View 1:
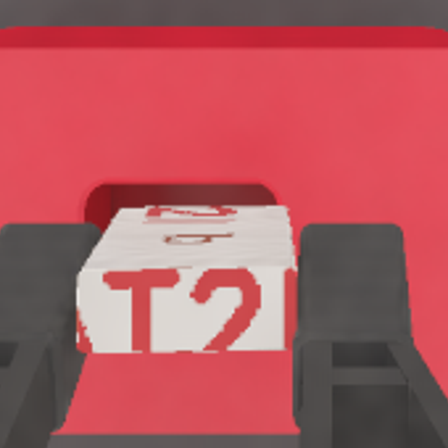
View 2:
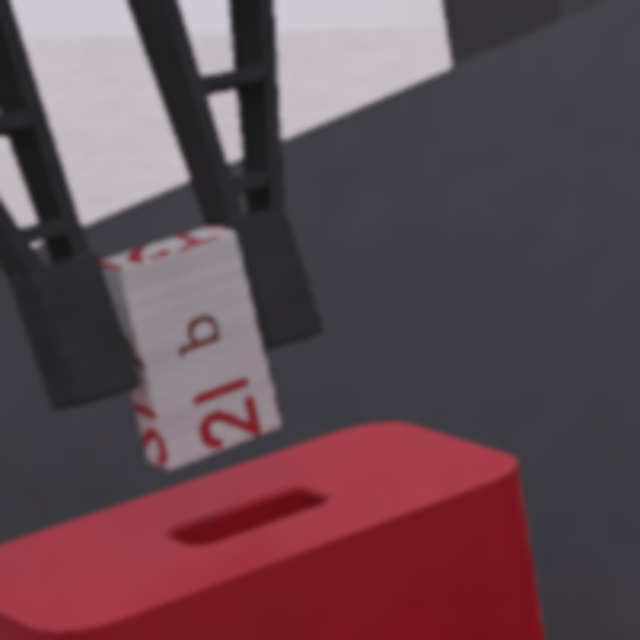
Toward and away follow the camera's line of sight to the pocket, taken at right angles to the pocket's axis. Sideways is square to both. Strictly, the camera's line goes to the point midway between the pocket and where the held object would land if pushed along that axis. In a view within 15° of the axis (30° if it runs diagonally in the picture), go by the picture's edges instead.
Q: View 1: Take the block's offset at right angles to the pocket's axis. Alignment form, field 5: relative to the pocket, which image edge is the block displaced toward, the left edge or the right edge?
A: Right edge
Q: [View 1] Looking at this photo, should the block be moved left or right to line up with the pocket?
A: It should be moved left.
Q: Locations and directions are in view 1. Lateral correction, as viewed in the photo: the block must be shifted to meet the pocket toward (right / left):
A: Left
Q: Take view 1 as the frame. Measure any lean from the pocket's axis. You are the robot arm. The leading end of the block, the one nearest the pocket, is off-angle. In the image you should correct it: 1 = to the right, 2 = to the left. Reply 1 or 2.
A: 1
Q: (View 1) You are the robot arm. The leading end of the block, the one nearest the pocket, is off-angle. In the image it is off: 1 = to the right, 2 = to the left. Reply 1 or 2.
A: 2
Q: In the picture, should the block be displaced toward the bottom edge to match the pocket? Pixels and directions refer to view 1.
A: Yes
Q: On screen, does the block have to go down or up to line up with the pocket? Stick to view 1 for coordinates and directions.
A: Down
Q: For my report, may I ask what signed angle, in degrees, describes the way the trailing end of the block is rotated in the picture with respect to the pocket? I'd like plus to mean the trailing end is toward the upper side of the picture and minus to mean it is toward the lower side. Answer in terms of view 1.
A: +2°
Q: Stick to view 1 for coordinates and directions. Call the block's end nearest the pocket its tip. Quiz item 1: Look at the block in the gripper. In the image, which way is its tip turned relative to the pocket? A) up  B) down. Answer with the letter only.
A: B
